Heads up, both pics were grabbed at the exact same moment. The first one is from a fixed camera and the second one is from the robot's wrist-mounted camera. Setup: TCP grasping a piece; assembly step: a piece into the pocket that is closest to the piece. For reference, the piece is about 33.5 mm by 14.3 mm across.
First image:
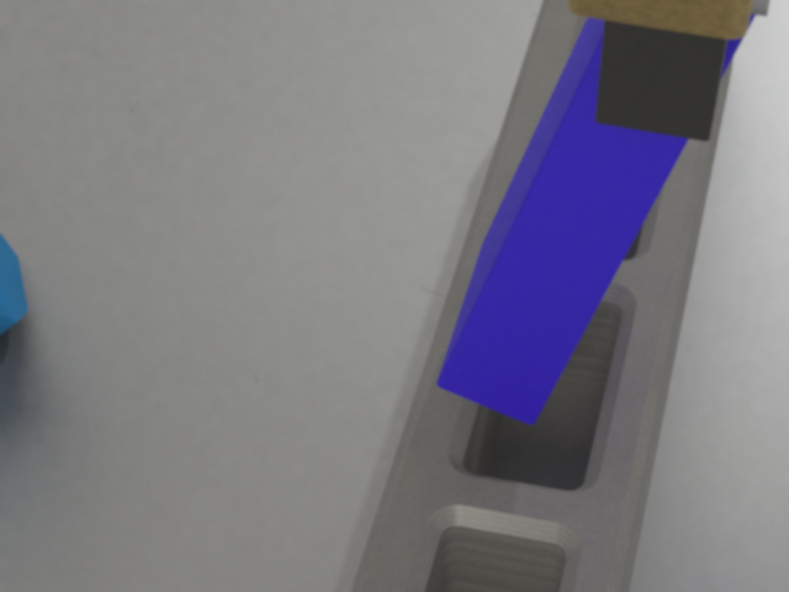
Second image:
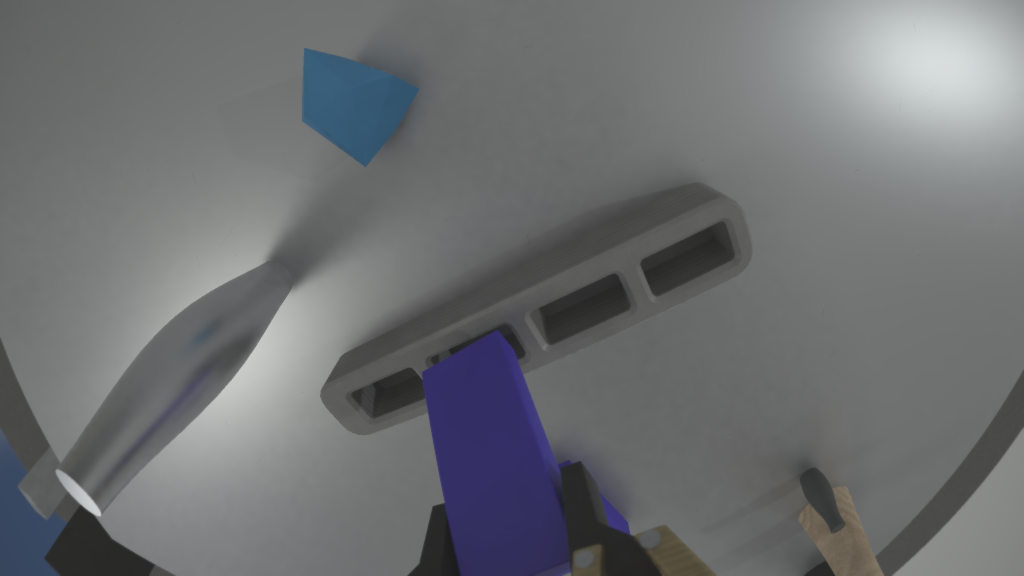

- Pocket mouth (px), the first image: (545, 375)
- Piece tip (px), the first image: (507, 329)
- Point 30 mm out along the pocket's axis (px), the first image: (550, 225)
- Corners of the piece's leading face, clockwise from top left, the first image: (482, 241), (572, 277), (533, 427), (434, 387)
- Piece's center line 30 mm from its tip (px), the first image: (586, 170)
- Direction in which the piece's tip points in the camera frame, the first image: [-0.30, 0.70, 0.65]
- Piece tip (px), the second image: (467, 361)
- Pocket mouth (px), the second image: (477, 360)
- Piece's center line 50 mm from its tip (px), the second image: (499, 478)
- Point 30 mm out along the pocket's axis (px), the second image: (469, 410)
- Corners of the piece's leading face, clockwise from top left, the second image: (420, 372), (497, 329), (514, 350), (441, 390)
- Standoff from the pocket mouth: 8.3 mm
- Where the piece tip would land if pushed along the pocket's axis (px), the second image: (470, 349)
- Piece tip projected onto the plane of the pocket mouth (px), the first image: (506, 368)
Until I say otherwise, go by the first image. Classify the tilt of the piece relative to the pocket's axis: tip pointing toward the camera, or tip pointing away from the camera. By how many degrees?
Toward, 5°
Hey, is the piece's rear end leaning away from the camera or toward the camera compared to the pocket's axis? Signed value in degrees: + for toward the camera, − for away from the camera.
-5
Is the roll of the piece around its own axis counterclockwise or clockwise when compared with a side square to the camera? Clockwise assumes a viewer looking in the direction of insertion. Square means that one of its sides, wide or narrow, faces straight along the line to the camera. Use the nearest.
Counterclockwise
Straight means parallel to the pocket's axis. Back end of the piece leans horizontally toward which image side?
Right
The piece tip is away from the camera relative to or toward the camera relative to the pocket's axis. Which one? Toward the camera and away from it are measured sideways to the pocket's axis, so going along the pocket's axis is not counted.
Away
